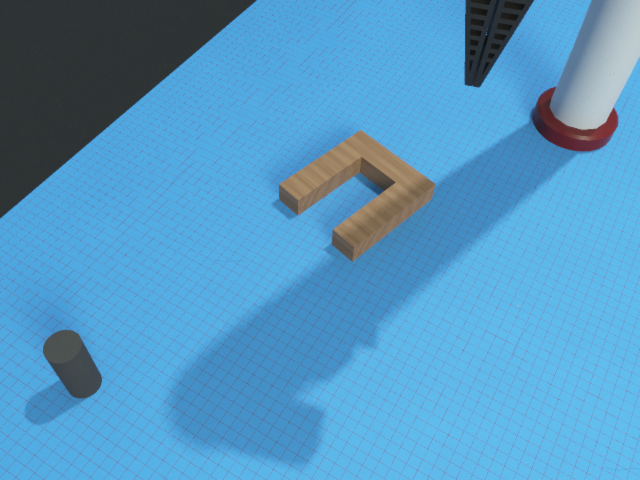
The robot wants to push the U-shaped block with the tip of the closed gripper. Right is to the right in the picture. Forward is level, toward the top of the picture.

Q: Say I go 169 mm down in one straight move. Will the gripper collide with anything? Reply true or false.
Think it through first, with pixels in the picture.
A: Path of the gripper's tip: (472, 80) to (431, 226)
Height above the table: 195 mm to 26 mm
Nothing is in the way.
Answer: false
